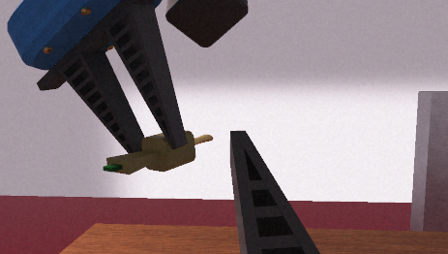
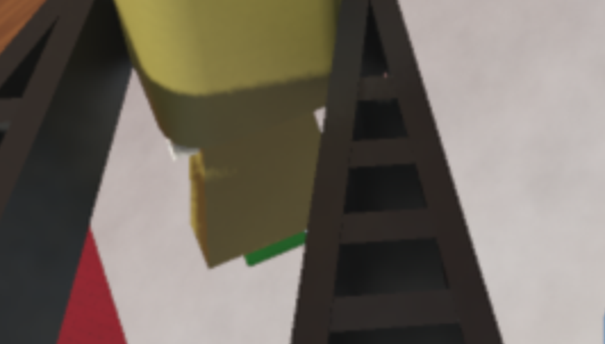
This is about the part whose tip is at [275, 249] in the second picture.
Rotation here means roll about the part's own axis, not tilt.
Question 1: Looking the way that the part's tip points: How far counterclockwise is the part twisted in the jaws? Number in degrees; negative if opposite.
27.9
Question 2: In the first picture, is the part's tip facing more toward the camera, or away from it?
toward
